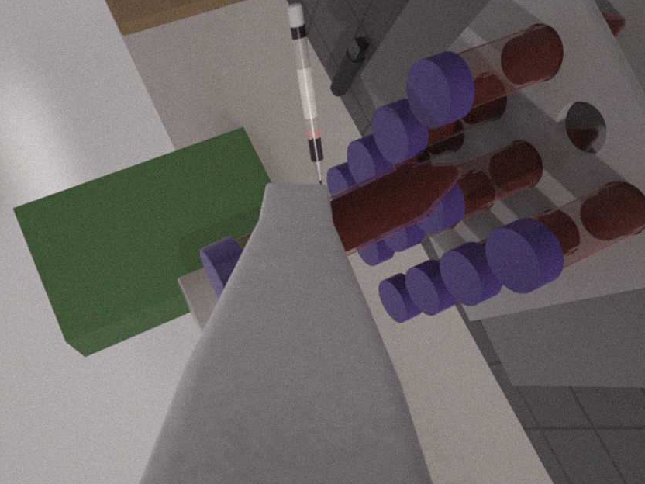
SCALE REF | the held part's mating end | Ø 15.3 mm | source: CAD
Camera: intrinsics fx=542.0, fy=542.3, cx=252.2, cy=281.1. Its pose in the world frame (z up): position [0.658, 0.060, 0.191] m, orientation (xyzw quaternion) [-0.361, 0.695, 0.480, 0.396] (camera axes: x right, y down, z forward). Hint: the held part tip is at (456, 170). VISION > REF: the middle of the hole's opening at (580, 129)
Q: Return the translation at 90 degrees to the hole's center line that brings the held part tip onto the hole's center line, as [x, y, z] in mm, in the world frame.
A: [-2.4, 2.1, 0.0]
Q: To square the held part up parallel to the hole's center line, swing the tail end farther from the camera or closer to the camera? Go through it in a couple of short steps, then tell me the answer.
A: If it were straight, the held part would be seen about 54° from end-on
It's seen about 56° from end-on
Its tail end leans 56 - 54 = 2° farther from the camera, so its leading end points closer to the camera
So: Closer
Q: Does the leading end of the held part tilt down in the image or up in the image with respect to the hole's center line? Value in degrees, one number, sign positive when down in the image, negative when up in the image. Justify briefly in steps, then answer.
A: Leading end at (456, 170)
50 mm back along its center line: (289, 249)
If it were straight, that would be at (287, 239)
The difference has a component of 9.9 px down in the image
At about 4.15 px/mm, that's 9.9 / 4.15 = 2.4 mm
Its tail end leans asin(2.4 / 50) = 3° that way, so its leading end points up in the image
So: -3
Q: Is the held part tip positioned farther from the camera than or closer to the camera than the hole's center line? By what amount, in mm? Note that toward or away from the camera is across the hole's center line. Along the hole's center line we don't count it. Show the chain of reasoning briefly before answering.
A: Leading end at (456, 170), hole at (580, 129)
Gap along the axis ≈ 42.6 mm
Pushed straight in, it lands at (580, 118)
Its miss has a component of 4.7 px closer to the camera
Scale that way ≈ 3.14 px/mm
Offset = 4.7 / 3.14 = 1.5 mm
So: 1.5 mm closer
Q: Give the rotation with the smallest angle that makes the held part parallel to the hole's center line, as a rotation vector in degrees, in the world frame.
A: [3, 2, 0]
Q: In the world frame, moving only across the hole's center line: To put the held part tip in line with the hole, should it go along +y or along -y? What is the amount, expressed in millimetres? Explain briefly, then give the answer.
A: Move down in the image ≈ 2.8 mm, along [-0.97, 0.24, 0.00]
Move farther from the camera ≈ 1.5 mm, along [0.24, 0.97, 0.00]
y: 2.8 × 0.24 + 1.5 × 0.97 = 2.1 mm
So: 2.1 mm +y
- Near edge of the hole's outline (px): (604, 120)
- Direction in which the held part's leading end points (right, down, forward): [0.88, -0.43, 0.19]
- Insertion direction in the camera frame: [0.90, -0.38, 0.23]
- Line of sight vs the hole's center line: 43°
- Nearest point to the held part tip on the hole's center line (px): (457, 181)
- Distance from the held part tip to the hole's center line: 3.2 mm
